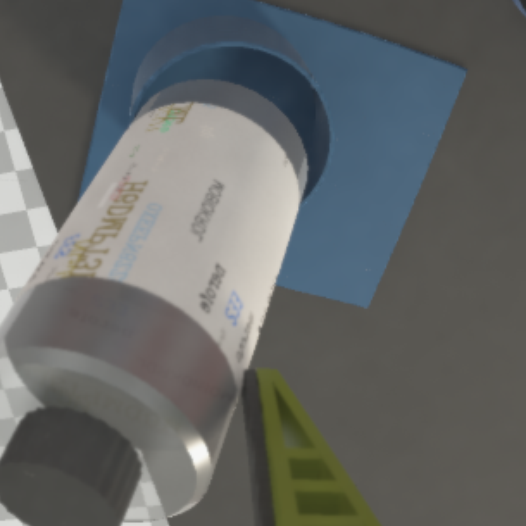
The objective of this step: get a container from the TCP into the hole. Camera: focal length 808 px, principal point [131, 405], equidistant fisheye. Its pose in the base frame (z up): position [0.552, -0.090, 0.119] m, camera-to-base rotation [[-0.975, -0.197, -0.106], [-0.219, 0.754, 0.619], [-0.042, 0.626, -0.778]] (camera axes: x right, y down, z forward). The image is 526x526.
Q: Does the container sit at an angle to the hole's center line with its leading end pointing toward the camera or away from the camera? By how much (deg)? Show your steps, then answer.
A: Leading end at [218, 156]
50 mm back along its center line: [161, 277]
If it were straight, that would be at [231, 245]
The difference has a component of 27.7 px away from the camera
At about 4.21 px/mm, that's 27.7 / 4.21 = 6.6 mm
Its tail end leans asin(6.6 / 50) = 8° that way, so its leading end points toward the camera
So: 8 degrees toward
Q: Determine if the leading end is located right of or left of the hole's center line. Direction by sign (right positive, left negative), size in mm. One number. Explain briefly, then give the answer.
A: Leading end at [218, 156], hole at [231, 142]
Gap along the axis ≈ 12.9 mm
Pushed straight in, it lands at [216, 139]
Its miss has a component of 14.5 px left
Scale that way ≈ 3.66 px/mm
Offset = 14.5 / 3.66 = 4.0 mm
So: -4.0
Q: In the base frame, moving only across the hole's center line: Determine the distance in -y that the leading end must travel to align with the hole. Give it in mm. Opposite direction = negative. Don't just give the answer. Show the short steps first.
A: Move right ≈ 3.9 mm, along [-0.91, -0.42, 0.00]
Move away from the camera ≈ 1.4 mm, along [-0.42, 0.91, 0.00]
y: 3.9 × -0.42 + 1.4 × 0.91 = -0.4 mm
So: 0.4
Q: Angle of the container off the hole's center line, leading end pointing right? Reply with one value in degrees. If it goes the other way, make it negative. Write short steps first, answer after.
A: Leading end at [218, 156]
50 mm back along its center line: [161, 277]
If it were straight, that would be at [231, 245]
The difference has a component of 76.2 px left
At about 4.79 px/mm, that's 76.2 / 4.79 = 15.9 mm
Its tail end leans asin(15.9 / 50) = 19° that way, so its leading end points right
So: 19
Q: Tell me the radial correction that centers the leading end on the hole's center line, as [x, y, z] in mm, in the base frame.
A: [-4.2, -0.4, 0.0]
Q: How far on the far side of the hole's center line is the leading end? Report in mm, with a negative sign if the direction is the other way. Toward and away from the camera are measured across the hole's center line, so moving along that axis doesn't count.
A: -1.4
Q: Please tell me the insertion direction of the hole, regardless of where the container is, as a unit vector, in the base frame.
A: [0.00, 0.00, -1.00]
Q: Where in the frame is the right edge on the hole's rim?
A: [329, 128]
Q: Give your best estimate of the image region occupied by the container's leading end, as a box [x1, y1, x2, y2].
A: [140, 83, 300, 223]
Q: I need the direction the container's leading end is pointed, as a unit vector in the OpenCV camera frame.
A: [0.32, -0.73, 0.60]
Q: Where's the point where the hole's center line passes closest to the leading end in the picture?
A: [234, 159]
